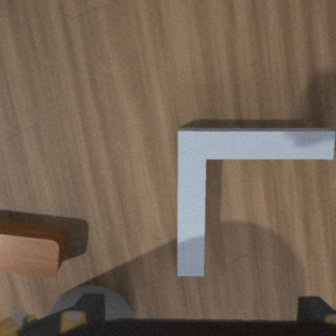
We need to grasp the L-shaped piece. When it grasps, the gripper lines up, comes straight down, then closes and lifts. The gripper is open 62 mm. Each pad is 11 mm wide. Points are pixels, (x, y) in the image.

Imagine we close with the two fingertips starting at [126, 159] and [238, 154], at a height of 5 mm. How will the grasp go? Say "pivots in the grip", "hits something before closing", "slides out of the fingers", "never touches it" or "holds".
hits something before closing
